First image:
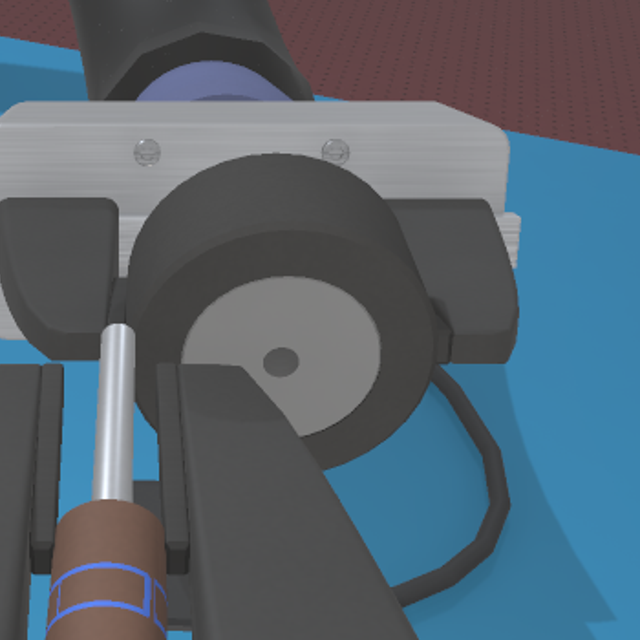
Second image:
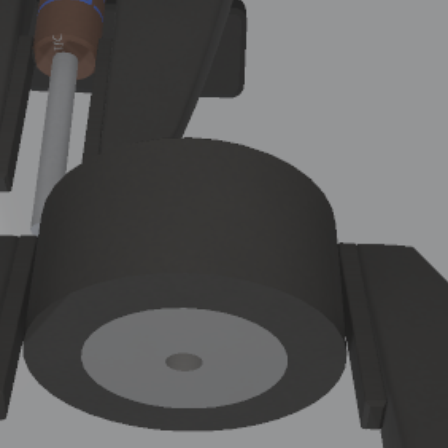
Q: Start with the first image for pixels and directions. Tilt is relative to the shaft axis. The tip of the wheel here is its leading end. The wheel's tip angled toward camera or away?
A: toward

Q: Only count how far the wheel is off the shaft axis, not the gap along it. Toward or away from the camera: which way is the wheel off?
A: Away from the camera

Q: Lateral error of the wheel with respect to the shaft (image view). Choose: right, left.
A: Right

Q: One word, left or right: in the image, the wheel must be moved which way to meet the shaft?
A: left
